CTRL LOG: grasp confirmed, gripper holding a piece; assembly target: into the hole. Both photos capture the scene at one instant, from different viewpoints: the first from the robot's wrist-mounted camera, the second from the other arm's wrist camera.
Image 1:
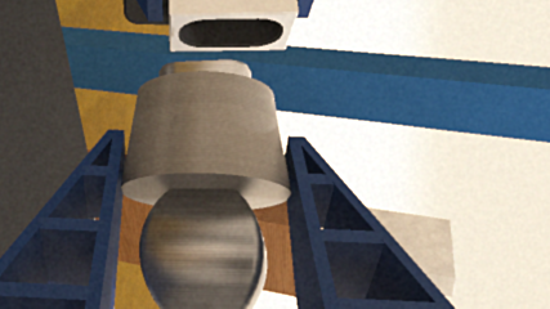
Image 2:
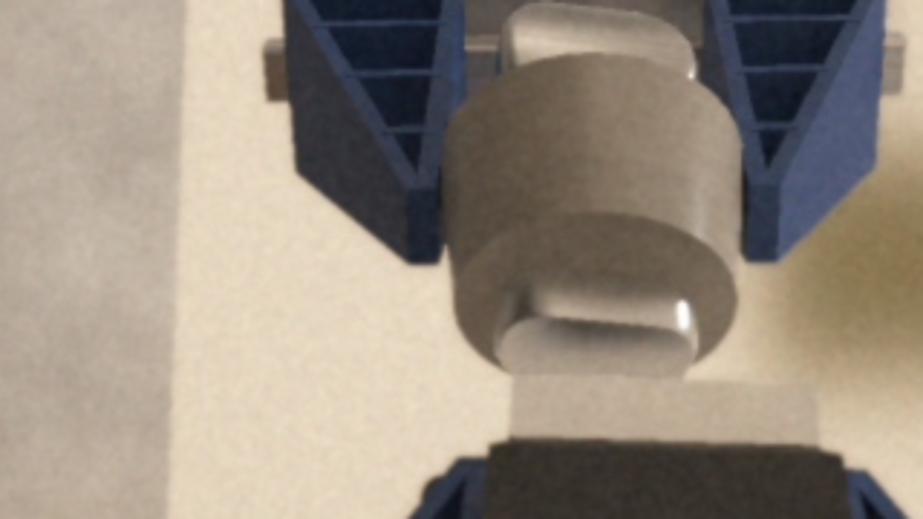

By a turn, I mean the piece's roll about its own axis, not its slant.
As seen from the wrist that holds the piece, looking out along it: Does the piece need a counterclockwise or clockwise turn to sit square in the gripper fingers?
clockwise
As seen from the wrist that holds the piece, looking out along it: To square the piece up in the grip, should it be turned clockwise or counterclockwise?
clockwise
